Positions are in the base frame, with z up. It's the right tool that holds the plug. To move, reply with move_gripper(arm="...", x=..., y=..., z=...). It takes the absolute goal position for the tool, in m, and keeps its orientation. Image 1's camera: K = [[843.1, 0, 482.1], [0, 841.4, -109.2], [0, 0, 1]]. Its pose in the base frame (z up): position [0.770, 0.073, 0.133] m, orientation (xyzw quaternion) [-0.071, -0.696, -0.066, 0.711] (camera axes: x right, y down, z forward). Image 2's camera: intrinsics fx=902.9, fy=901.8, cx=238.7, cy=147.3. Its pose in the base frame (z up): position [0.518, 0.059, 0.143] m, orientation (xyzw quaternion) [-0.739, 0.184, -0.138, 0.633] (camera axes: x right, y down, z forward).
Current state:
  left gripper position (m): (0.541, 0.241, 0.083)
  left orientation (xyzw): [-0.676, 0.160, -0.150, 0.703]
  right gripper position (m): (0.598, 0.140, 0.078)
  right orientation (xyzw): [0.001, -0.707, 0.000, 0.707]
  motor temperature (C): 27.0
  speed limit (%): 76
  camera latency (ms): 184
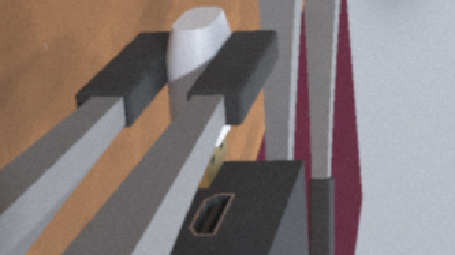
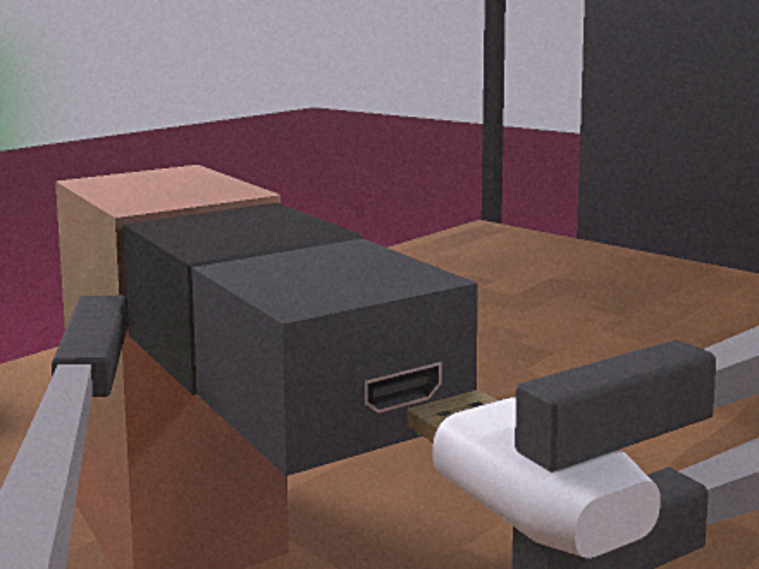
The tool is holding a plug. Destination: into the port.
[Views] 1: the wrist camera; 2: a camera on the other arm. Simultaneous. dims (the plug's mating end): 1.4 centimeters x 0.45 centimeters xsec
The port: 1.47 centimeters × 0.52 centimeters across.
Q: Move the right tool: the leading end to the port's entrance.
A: move_gripper(arm="right", x=0.598, y=0.150, z=0.078)
